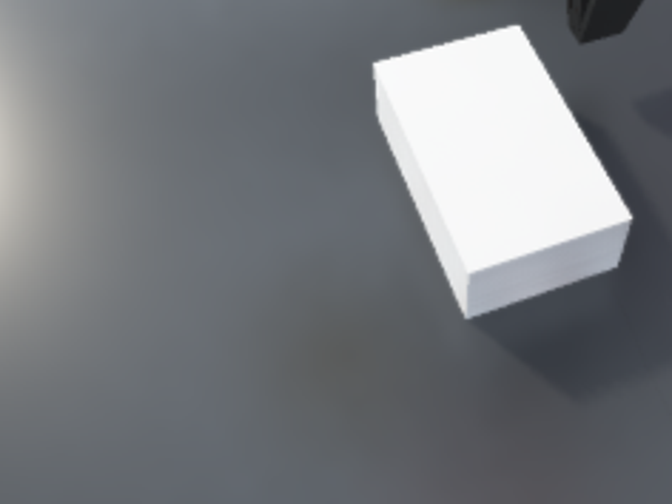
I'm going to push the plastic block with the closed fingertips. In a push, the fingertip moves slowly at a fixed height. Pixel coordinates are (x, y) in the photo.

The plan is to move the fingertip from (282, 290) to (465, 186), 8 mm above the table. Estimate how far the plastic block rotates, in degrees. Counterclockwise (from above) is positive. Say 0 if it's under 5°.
0
